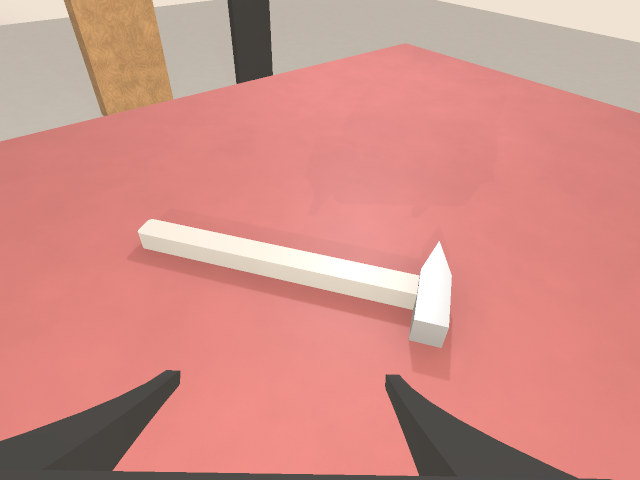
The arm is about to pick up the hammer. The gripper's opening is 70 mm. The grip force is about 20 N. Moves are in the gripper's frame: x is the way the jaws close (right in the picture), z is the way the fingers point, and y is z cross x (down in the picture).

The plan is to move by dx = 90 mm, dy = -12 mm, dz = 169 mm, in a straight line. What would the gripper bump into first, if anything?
The hammer

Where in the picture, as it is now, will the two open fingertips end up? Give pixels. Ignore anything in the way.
[373, 286] and [465, 288]

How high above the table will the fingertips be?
1 mm

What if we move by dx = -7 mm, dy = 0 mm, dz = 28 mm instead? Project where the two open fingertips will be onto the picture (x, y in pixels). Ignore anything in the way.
[185, 353] and [356, 356]

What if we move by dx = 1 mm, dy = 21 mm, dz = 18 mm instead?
[198, 415] and [379, 419]

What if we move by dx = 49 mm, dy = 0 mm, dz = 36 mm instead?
[322, 350] and [484, 353]
